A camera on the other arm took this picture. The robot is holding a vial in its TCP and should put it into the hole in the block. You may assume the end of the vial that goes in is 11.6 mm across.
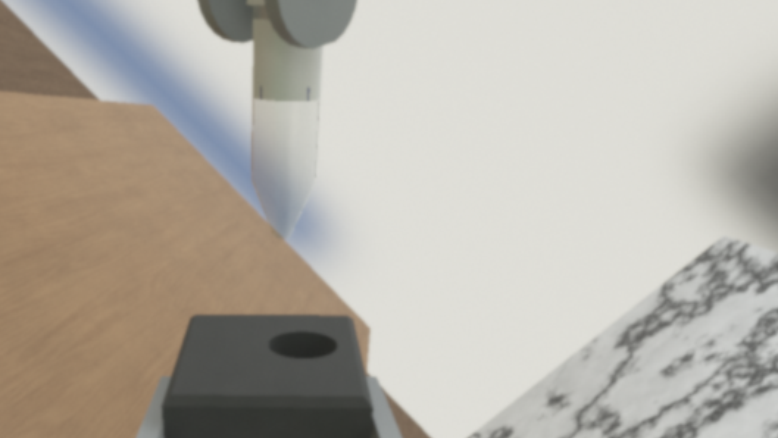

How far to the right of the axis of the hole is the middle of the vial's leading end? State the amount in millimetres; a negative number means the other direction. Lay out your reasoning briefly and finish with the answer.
Tip at (281, 236), hole at (302, 344)
Gap along the axis ≈ 19.8 mm
Pushed straight in, it lands at (281, 336)
Its miss has a component of 21.7 px to the left
Scale that way ≈ 5.25 px/mm
Offset = 21.7 / 5.25 = 4.1 mm
Answer: -4.1
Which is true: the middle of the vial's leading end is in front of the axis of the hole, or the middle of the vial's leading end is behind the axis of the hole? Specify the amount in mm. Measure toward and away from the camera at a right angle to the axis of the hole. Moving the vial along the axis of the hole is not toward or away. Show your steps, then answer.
Tip at (281, 236), hole at (302, 344)
Gap along the axis ≈ 19.8 mm
Pushed straight in, it lands at (281, 336)
Its miss has a component of 7.9 px away from the viewer
Scale that way ≈ 2.02 px/mm
Offset = 7.9 / 2.02 = 3.9 mm
Answer: 3.9 mm behind
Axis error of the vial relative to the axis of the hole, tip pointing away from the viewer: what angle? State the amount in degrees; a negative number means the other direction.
1
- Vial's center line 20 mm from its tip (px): (285, 123)
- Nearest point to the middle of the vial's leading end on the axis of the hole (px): (304, 242)
